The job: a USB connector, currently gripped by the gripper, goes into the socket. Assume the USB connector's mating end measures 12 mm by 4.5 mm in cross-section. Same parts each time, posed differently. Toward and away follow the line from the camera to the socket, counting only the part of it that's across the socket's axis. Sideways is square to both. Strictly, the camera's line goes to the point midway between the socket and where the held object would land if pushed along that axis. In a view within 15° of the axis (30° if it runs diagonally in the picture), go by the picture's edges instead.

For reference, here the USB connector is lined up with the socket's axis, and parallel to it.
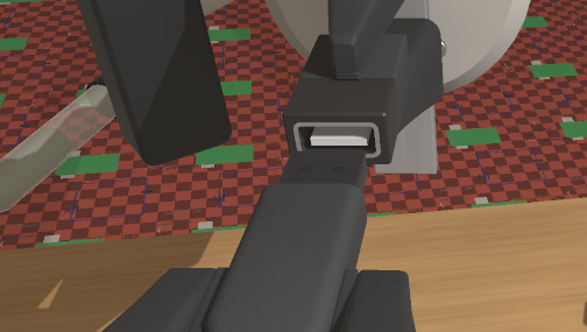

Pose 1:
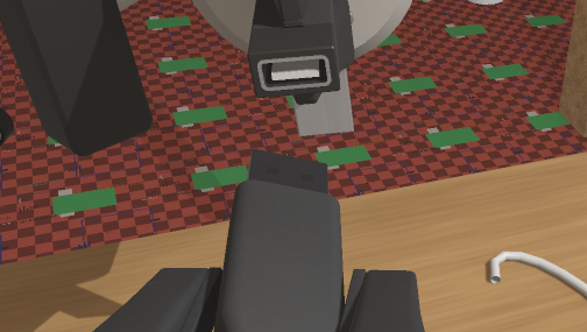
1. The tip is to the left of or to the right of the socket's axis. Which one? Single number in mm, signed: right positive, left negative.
-0.4
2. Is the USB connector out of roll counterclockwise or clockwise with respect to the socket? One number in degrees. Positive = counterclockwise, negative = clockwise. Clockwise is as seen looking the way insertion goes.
-20
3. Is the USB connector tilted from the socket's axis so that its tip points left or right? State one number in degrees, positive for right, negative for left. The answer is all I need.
0
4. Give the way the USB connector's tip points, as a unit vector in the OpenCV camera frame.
[-0.16, -0.60, 0.78]

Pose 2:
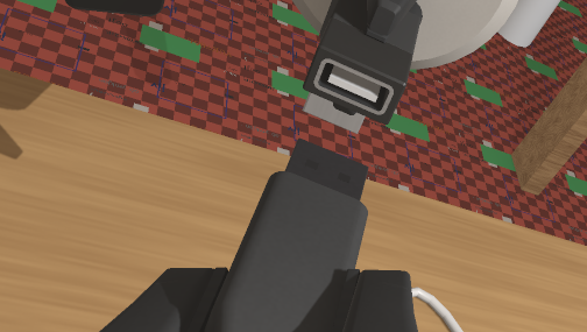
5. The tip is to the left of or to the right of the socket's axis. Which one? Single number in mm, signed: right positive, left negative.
0.1
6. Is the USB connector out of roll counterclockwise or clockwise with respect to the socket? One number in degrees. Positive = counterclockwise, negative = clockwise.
0
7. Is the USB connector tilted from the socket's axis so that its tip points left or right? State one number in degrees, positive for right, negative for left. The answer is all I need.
0
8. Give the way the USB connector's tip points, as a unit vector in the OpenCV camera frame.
[0.04, -0.63, 0.77]

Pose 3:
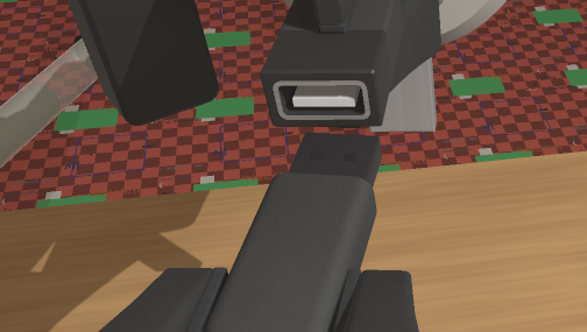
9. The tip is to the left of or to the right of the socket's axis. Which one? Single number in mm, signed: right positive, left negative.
5.1
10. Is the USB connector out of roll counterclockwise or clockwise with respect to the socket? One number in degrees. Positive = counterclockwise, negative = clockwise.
-1
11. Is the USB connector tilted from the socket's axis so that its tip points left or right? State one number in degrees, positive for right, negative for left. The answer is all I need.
3
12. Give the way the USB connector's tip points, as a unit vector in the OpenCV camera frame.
[0.12, -0.72, 0.69]
